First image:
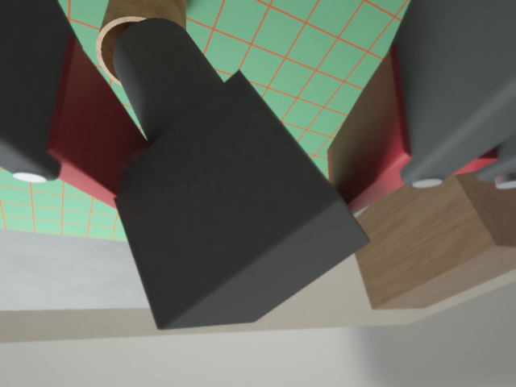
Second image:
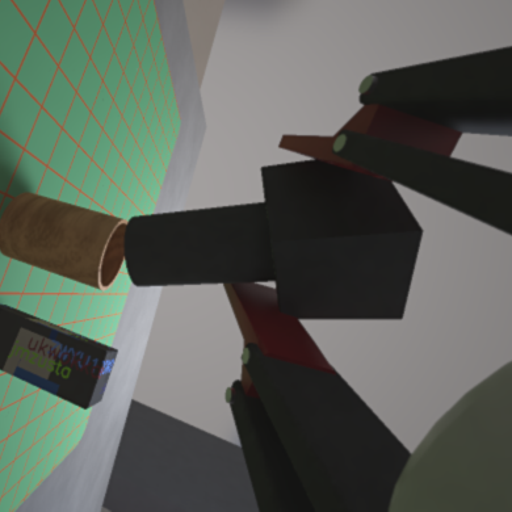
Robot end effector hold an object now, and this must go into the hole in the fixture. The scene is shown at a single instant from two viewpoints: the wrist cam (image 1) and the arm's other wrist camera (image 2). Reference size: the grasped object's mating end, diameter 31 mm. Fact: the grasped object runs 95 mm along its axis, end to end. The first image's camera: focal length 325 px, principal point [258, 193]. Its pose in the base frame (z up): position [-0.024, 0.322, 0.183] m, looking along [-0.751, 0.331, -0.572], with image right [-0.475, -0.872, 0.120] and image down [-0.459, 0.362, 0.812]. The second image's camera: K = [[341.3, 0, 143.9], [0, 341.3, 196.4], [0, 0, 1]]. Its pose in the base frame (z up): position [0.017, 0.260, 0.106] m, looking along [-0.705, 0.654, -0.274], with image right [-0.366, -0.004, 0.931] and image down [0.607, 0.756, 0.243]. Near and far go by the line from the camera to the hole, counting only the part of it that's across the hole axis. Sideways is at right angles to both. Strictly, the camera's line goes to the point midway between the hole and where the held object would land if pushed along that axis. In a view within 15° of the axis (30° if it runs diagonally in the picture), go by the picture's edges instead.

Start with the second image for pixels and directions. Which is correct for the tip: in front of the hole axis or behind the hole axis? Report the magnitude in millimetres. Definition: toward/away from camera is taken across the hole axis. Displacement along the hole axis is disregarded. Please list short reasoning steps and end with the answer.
The second image: tip at [137, 250], hole at [115, 254]
The first image: tip at [156, 60], hole at [142, 59]
Let g be the gap along the axis, d the offset away from the second image's camera, and s the offset downward in the second image
s ≈ -4.7 mm
In the second image it looks 8.9 mm out along the axis: 0.95 g + 0.31 d = 8.9
In the first image it looks -1.1 mm out along the axis: 0.55 g + 0.83 d - 0.02 s = -1.1
Solving: g = 12.6 mm, d = -9.8 mm
Answer: 9.8 mm in front

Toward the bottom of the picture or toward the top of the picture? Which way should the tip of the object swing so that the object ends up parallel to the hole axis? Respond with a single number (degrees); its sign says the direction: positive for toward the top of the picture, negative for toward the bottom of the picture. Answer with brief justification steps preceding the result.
Tip at [137, 250]
50 mm back along its center line: [254, 242]
If it were straight, that would be at [251, 286]
The difference has a component of 42.1 px toward the top of the picture
At about 2.5 px/mm, that's 42.1 / 2.5 = 16.8 mm
Its rear end leans asin(16.8 / 50) = 20° that way, so its tip points toward the bottom of the picture
Answer: 20

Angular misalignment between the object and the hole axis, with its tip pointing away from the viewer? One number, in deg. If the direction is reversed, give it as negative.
8

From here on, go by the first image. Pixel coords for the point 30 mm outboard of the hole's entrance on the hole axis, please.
[135, 107]

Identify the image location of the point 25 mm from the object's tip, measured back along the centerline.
[179, 99]

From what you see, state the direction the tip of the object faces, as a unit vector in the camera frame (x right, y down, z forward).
[-0.47, -0.74, 0.49]

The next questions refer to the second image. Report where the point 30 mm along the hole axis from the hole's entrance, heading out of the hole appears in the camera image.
[175, 273]

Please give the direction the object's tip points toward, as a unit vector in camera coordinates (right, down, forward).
[-0.94, 0.12, 0.32]

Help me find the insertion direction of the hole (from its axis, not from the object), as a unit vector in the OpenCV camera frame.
[-0.93, -0.24, 0.27]

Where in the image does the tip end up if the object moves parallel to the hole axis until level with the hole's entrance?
[112, 243]

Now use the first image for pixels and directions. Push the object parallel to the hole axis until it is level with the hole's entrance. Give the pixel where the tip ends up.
[158, 42]

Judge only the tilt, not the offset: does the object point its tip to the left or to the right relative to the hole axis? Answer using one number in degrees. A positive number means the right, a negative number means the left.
-20

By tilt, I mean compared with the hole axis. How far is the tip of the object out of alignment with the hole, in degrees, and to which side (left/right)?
20 degrees, left
